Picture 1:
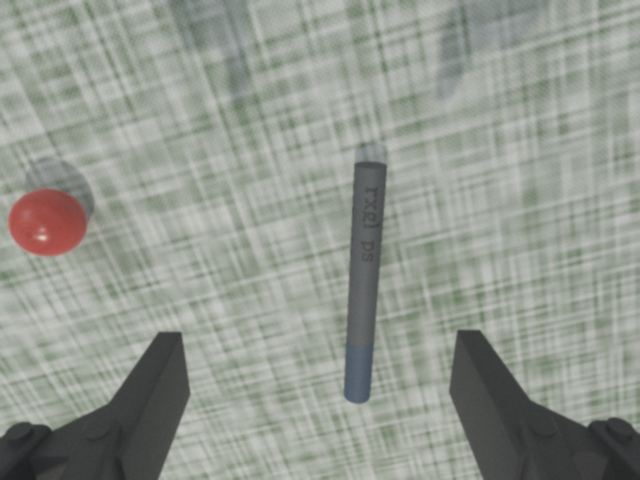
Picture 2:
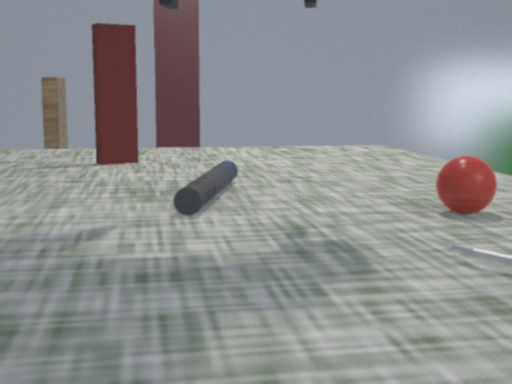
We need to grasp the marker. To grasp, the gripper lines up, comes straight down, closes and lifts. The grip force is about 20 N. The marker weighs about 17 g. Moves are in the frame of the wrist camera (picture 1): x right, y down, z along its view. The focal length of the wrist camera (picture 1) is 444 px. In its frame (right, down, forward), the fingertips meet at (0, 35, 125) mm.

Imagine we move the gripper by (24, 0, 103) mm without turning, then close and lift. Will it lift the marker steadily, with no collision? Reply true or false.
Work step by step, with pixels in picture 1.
Open fingertips: (293, 307) and (438, 306)
Their height above the table: 22 mm
Way in: clear.
Between the pads: nothing. They close 6 mm short of it.
Answer: false

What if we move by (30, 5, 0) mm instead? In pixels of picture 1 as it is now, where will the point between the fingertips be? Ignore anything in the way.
(425, 381)

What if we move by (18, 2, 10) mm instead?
(377, 362)

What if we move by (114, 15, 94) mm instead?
(550, 341)

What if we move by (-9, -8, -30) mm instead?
(277, 363)
